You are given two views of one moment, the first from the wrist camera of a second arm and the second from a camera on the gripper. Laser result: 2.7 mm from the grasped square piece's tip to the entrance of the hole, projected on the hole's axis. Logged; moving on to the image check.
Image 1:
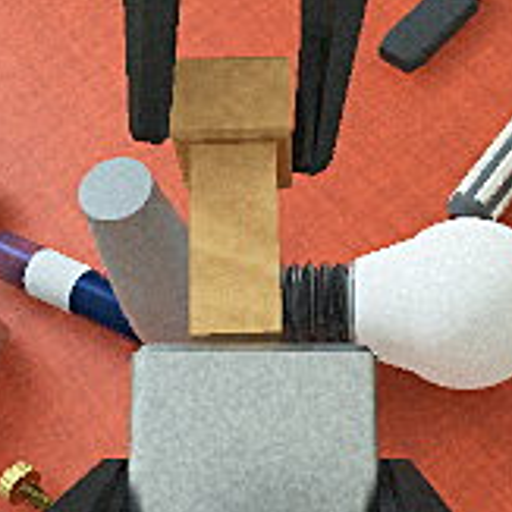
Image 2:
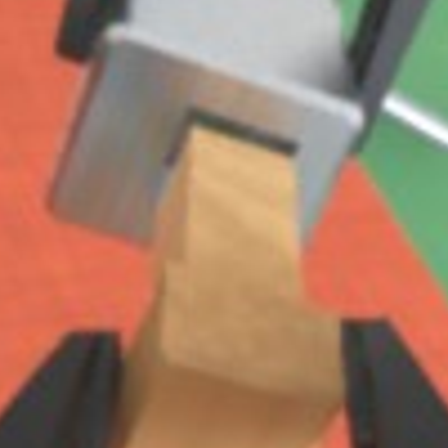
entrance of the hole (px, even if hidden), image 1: (239, 364)
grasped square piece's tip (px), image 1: (238, 346)
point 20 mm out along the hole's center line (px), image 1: (240, 238)
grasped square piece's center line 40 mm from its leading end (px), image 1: (234, 114)
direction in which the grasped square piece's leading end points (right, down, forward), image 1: [0.03, 0.97, -0.25]
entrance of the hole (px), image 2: (223, 174)
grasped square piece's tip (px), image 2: (224, 184)
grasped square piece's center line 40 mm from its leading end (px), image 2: (221, 410)
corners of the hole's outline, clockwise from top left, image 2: (189, 107), (298, 145), (255, 238), (150, 203)
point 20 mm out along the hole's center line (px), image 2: (222, 258)
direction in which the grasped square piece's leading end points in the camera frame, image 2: [-0.02, -0.56, 0.83]
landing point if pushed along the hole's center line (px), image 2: (224, 174)
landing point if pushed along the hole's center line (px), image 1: (238, 364)
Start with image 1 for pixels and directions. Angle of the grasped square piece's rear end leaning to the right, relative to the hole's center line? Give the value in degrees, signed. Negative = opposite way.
-1
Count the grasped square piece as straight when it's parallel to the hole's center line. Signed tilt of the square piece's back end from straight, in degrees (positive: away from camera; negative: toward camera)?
+5°
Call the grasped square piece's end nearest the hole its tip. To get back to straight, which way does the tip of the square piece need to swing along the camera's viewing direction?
Away from the camera
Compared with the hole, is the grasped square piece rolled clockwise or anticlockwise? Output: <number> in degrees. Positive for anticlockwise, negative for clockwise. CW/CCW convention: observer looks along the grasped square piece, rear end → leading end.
0
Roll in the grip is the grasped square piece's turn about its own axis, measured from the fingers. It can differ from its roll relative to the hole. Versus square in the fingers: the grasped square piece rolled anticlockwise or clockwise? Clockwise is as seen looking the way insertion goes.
clockwise
